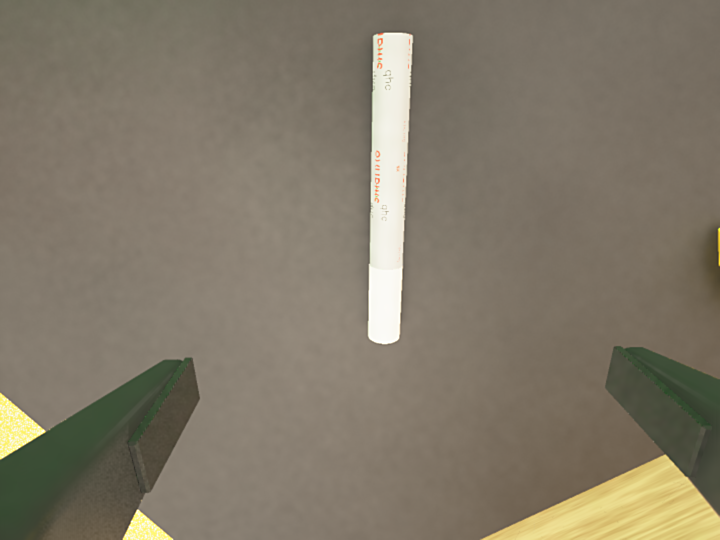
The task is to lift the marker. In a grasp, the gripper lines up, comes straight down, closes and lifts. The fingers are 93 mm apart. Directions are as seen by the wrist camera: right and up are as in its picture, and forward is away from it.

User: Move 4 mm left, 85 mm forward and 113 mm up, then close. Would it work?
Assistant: Yes
